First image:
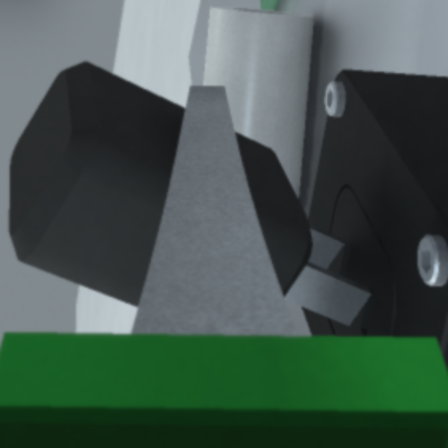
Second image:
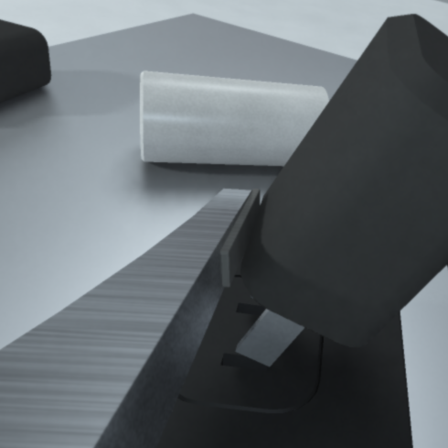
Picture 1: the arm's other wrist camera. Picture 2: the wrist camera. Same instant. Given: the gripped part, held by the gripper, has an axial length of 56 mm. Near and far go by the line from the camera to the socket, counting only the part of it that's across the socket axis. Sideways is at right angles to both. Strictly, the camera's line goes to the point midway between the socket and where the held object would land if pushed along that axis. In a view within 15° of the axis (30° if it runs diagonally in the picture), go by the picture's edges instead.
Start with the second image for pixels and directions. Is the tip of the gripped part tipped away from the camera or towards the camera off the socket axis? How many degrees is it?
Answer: 5° away
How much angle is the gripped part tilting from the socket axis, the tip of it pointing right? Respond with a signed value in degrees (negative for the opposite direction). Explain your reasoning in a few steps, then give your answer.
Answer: Tip at x=259, y=328
50 mm back along its center line: x=441, y=107
If it were straight, that would be at x=295, y=39
The difference has a component of 151.5 px right
At about 7.68 px/mm, that's 151.5 / 7.68 = 19.7 mm
Its tail end leans asin(19.7 / 50) = 23° that way, so its tip points left
Answer: -23
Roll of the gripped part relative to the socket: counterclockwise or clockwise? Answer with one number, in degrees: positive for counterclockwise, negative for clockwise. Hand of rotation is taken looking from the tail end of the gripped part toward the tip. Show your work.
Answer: Across its tip, its midline runs from x=243, y=320 to x=275, y=335
Matched to the socket, that would run from x=243, y=320 to x=275, y=335
So it's rolled about 0°
Answer: 0
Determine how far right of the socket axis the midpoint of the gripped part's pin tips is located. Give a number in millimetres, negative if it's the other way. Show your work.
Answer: Tip at x=259, y=328, socket at x=251, y=334
Gap along the axis ≈ 1.6 mm
Pushed straight in, it lands at x=258, y=335
Its miss has a component of 7.0 px right
Scale that way ≈ 5.8 px/mm
Offset = 7.0 / 5.8 = 1.2 mm
Answer: 1.2
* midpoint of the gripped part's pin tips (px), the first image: x=346, y=281
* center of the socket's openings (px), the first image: x=355, y=288
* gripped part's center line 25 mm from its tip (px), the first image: x=217, y=225
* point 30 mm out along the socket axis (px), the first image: x=171, y=281
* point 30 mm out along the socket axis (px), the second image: x=269, y=186
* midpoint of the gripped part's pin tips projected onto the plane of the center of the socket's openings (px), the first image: x=356, y=281
